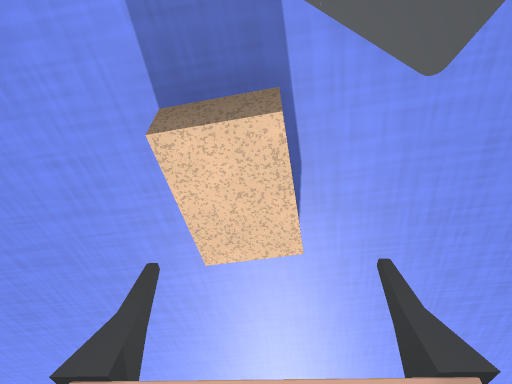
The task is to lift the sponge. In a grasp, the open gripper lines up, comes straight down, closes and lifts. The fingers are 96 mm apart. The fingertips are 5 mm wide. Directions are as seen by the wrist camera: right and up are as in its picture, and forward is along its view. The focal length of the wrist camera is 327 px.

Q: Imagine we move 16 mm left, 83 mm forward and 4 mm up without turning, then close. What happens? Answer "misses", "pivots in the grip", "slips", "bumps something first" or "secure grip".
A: secure grip

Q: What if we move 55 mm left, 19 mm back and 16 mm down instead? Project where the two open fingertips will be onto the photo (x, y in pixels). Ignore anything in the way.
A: (0, 319) and (249, 315)

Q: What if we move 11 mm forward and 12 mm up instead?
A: (164, 236) and (368, 231)
